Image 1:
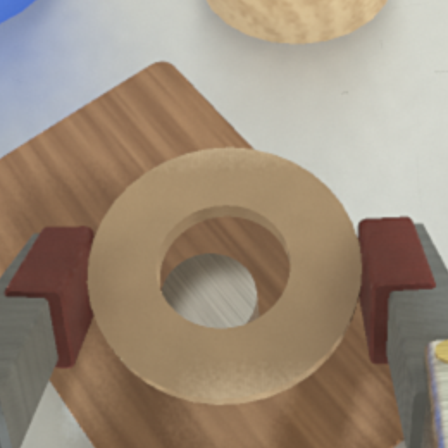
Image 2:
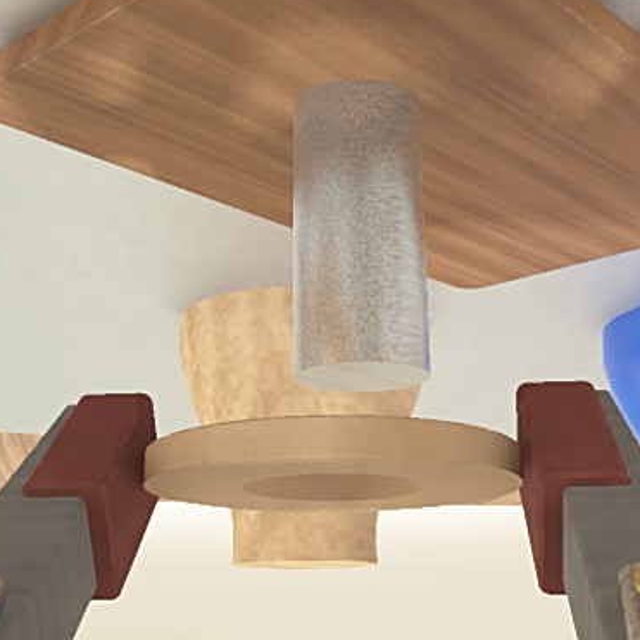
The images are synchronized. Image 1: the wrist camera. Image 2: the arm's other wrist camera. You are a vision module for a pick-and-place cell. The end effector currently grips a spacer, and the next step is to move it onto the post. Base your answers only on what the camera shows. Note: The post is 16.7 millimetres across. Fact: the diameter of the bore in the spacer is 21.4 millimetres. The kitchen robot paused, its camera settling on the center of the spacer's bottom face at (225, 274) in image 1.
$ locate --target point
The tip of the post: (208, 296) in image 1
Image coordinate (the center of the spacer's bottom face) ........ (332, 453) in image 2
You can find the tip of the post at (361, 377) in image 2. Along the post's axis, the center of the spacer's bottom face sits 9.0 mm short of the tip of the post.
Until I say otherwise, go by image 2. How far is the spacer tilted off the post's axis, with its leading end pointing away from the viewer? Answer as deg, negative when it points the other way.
1
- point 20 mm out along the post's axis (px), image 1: (195, 244)
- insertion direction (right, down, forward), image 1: [0.09, 0.59, 0.80]
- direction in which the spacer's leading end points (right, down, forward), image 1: [0.09, 0.57, 0.81]
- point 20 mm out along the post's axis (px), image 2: (365, 549)
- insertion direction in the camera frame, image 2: [-0.01, -0.94, 0.35]
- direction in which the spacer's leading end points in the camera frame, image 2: [-0.01, -0.93, 0.37]
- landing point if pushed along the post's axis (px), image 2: (332, 378)
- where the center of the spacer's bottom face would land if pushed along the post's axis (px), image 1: (229, 296)

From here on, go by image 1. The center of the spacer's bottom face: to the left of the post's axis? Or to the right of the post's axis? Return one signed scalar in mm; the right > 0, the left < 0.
3.5
